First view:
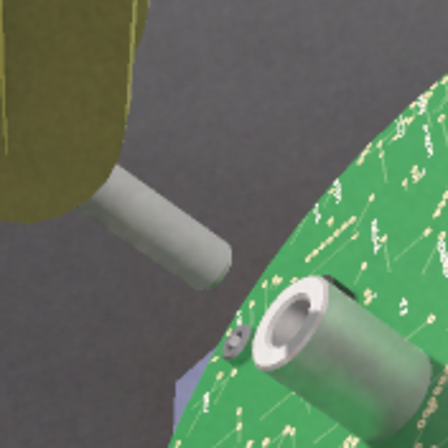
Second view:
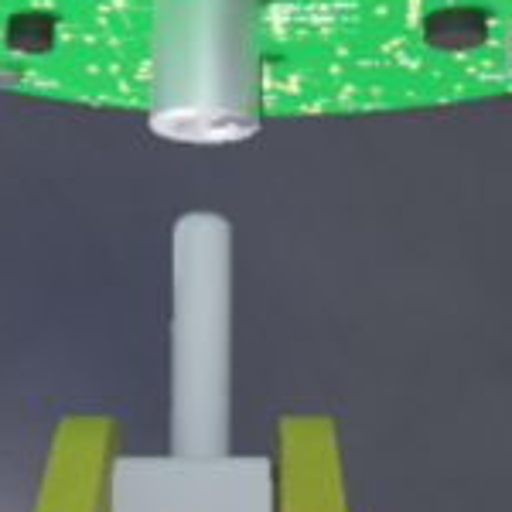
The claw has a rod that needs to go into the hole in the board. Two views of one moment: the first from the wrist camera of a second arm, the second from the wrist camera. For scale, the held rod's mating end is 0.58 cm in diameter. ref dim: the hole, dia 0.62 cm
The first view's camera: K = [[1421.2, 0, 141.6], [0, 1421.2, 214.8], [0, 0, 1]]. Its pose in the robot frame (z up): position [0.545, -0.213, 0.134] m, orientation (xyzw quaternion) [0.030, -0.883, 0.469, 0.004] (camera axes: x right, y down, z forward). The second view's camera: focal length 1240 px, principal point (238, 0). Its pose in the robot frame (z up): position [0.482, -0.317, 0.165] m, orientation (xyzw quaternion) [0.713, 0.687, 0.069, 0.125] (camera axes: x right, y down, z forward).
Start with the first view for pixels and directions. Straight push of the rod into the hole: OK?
Yes. It's lined up and straight, so guide it straight in.
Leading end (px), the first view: (218, 271)
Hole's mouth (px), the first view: (287, 320)
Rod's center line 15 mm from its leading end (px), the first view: (106, 192)
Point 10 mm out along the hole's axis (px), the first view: (216, 270)
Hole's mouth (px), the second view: (204, 127)
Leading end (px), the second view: (202, 217)
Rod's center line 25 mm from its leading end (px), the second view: (200, 471)
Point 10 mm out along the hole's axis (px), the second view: (202, 219)
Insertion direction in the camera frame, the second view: [0.01, -0.93, 0.37]
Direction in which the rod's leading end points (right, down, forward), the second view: [0.00, -0.93, 0.37]
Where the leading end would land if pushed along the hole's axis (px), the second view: (204, 127)
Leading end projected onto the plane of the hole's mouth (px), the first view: (287, 320)
